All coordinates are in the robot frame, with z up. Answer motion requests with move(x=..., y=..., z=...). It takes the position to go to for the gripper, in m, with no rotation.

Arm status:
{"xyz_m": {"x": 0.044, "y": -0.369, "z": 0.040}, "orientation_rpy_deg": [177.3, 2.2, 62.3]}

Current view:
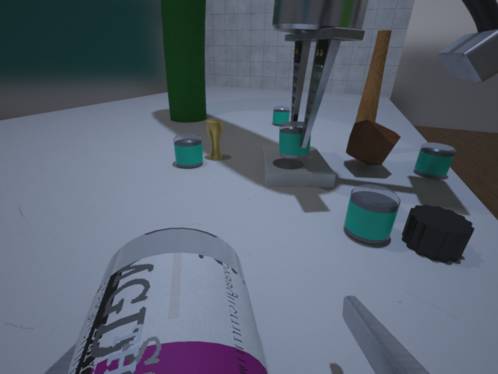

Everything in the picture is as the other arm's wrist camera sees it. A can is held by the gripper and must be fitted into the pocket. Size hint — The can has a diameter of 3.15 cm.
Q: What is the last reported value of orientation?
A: [177.3, 2.2, 62.3]
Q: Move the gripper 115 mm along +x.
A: move(x=0.159, y=-0.369, z=0.040)
